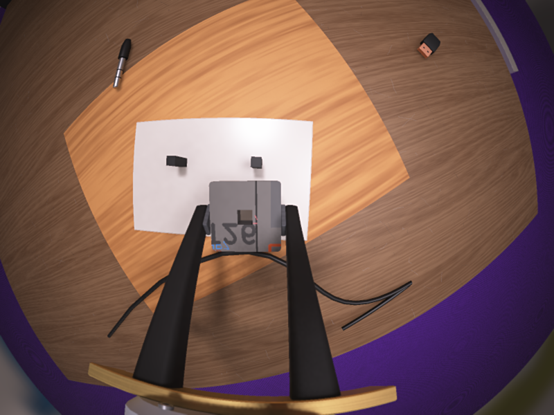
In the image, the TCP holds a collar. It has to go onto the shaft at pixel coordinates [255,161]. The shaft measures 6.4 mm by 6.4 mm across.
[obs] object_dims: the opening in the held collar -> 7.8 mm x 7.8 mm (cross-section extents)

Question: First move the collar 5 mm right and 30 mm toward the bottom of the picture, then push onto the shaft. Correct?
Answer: Not yet. That move goes the wrong way. Roll the collar 3° clockwise, as seen from its tail end. Shift the collar 5 mm right and 30 mm toward the top of the picture. Then slide it straight on.

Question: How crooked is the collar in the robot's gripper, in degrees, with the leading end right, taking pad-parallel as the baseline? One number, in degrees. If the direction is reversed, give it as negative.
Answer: -1
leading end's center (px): (247, 213)
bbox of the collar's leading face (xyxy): [214, 180, 280, 244]
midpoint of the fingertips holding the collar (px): (246, 209)
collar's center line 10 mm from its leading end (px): (245, 216)
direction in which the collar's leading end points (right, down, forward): [-0.03, -0.10, 0.99]
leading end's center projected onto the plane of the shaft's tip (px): (248, 211)
